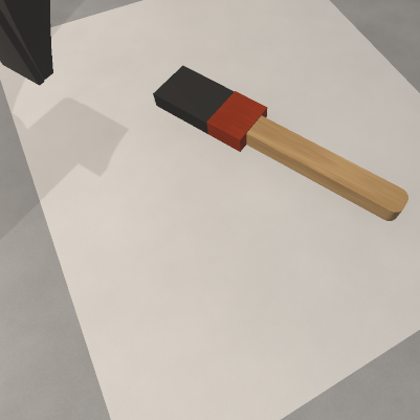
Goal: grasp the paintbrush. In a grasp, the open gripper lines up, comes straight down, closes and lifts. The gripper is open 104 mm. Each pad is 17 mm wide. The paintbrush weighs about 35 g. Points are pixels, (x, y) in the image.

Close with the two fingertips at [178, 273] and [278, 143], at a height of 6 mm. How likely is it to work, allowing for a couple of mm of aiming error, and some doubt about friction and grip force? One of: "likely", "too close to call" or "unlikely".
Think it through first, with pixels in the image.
Way in: a finger hits the paintbrush at [269, 133].
Answer: unlikely
